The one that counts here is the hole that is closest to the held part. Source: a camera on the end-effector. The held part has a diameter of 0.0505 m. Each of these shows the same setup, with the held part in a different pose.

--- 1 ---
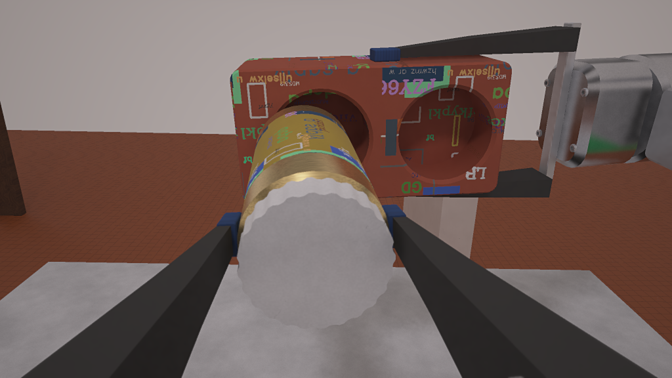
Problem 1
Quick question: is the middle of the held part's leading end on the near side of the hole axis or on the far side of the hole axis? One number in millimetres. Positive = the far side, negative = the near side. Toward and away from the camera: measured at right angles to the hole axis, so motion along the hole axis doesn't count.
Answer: 3.9
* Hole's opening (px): x=321, y=141
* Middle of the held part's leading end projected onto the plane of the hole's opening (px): x=303, y=149
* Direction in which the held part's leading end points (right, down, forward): [-0.11, -0.38, 0.92]
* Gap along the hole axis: 1.6 mm

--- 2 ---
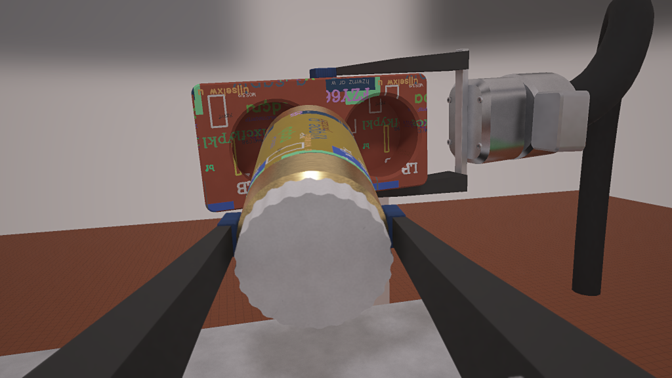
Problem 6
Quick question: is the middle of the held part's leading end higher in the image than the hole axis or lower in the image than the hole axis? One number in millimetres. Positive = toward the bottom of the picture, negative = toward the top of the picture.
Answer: -1.1
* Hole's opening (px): x=277, y=146
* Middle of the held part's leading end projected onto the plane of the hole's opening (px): x=296, y=144
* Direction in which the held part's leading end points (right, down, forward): [-0.07, -0.39, 0.92]
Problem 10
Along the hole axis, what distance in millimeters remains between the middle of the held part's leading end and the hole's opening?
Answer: Unclear from nearly end-on: about 25 to 53 mm. A look from the side would settle it.
